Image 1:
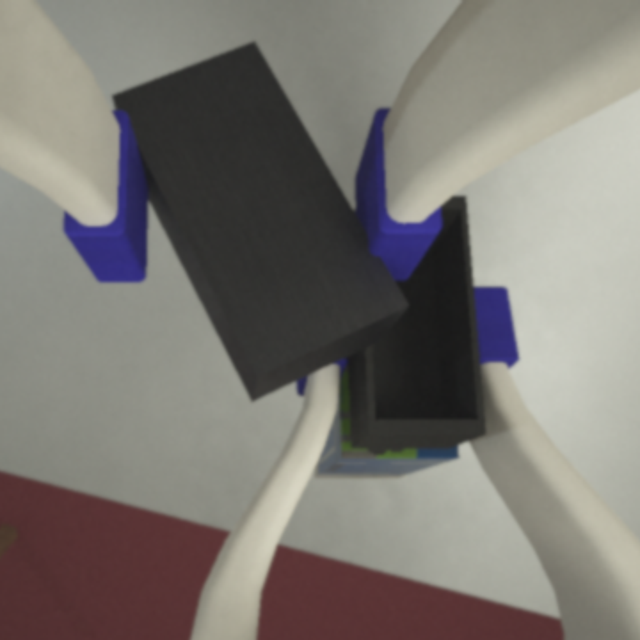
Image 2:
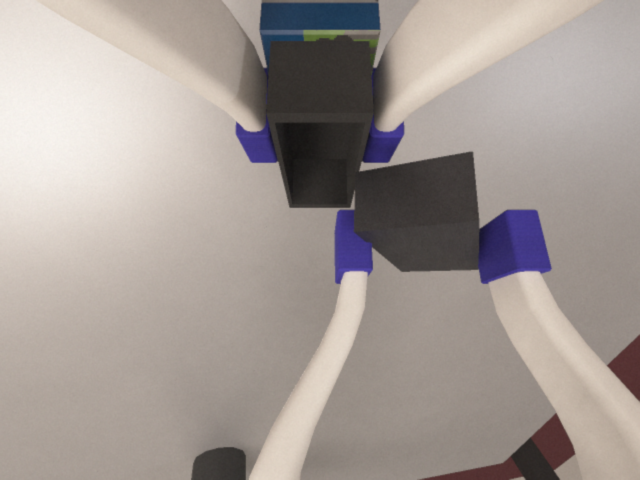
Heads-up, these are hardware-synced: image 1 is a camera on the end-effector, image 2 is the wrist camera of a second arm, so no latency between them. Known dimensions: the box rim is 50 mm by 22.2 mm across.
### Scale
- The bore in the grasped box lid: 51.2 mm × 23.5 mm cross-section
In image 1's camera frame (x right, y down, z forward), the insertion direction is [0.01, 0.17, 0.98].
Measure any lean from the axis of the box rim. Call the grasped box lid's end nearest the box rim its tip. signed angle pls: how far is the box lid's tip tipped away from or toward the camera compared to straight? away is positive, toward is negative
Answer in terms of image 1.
-2°
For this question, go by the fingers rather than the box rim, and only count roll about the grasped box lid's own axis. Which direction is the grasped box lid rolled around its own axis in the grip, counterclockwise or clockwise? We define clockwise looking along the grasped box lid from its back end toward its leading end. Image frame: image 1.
Counterclockwise
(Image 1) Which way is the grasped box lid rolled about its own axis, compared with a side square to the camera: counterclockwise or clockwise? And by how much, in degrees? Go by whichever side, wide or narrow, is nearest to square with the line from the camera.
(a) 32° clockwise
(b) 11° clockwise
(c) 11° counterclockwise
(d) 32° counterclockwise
d
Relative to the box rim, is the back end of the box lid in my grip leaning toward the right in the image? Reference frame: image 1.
Yes
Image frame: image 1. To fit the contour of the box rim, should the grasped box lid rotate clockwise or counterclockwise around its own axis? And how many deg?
Clockwise, 26°
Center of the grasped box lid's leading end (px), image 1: (251,249)
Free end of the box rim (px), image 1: (419,310)
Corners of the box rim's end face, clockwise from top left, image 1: (358,196), (466,195), (486,434), (369,435)
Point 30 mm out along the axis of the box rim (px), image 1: (483,230)
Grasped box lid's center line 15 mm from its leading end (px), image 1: (255,202)
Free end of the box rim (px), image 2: (319,173)
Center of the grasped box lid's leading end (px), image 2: (425,204)
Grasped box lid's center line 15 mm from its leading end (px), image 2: (427,250)
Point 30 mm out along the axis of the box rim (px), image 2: (319,277)
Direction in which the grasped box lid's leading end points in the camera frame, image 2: [0.06, -0.96, 0.27]
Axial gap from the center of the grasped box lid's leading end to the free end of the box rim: 5 mm
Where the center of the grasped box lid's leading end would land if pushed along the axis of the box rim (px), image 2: (424,190)
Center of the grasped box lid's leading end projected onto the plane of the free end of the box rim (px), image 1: (251,260)
